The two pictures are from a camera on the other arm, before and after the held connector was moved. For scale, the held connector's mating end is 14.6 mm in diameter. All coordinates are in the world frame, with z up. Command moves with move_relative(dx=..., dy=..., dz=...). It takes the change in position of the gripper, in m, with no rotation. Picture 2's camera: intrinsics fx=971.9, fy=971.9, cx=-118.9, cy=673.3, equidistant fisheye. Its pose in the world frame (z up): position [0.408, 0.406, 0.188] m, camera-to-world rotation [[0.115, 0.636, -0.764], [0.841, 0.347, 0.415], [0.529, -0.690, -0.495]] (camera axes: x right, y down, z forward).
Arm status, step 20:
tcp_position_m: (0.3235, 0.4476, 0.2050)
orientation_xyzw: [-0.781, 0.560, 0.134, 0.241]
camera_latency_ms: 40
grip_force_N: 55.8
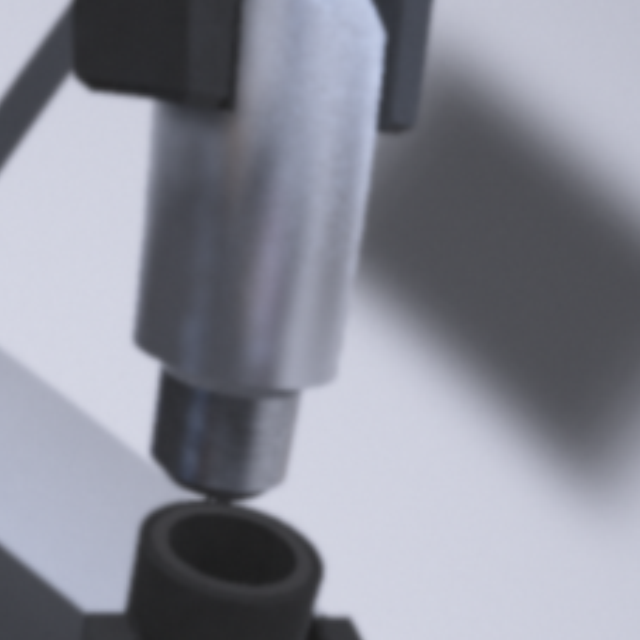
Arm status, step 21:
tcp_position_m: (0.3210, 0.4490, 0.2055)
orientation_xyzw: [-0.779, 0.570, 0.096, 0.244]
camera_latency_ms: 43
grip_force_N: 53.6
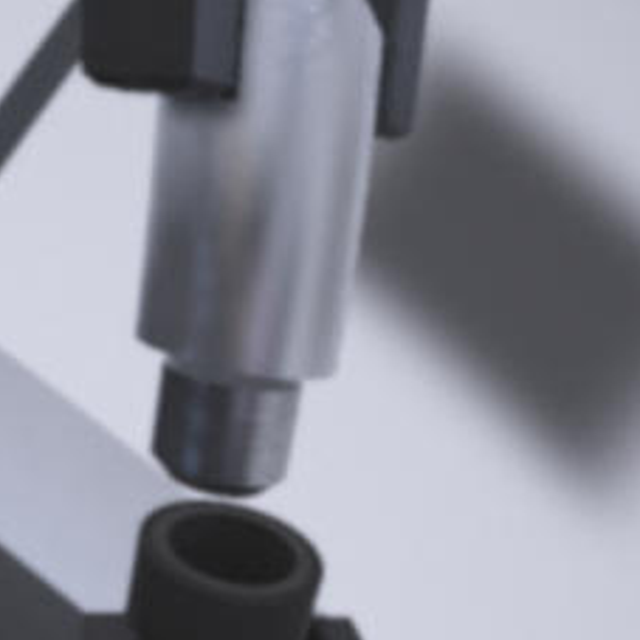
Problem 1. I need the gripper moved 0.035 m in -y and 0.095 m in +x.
move_relative(dx=0.0950, dy=-0.0350, dz=0.0000)
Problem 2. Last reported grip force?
53.6 N
